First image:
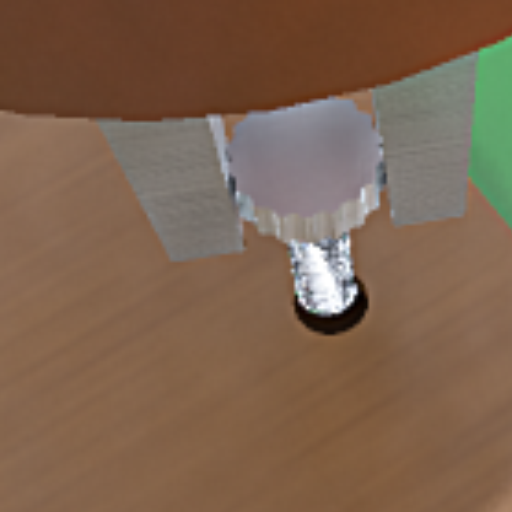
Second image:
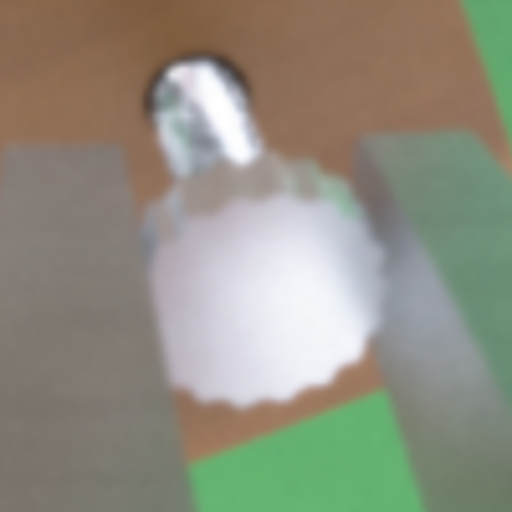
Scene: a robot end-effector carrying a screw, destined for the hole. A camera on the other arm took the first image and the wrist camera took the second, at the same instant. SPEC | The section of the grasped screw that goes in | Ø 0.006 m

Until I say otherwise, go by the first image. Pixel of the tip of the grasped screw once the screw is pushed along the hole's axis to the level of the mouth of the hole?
[327, 295]
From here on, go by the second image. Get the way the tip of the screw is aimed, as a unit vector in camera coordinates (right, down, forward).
[-0.04, -0.42, 0.91]
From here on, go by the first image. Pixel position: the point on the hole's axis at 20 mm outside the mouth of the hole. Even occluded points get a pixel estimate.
[311, 199]
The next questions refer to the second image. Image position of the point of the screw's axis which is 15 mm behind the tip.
[234, 218]
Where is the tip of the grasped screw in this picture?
[195, 99]
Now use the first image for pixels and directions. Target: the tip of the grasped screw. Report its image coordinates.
[326, 291]
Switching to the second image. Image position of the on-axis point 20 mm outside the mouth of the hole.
[243, 282]
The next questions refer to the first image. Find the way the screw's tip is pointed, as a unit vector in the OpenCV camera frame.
[-0.03, 0.50, 0.86]
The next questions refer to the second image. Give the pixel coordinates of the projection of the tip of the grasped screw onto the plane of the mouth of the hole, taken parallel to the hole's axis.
[193, 91]
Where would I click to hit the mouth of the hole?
[197, 100]
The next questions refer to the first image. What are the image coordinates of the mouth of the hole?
[331, 301]
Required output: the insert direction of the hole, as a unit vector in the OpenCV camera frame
[-0.03, 0.45, 0.89]
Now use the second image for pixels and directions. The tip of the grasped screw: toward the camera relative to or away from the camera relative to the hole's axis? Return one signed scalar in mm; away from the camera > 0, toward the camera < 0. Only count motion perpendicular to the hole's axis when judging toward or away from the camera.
-1
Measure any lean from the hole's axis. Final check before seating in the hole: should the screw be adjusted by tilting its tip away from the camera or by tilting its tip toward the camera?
It should be adjusted by tilting its tip 3° toward the camera.
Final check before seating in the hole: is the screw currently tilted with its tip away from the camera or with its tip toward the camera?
It is tilted with its tip 3° away from the camera.
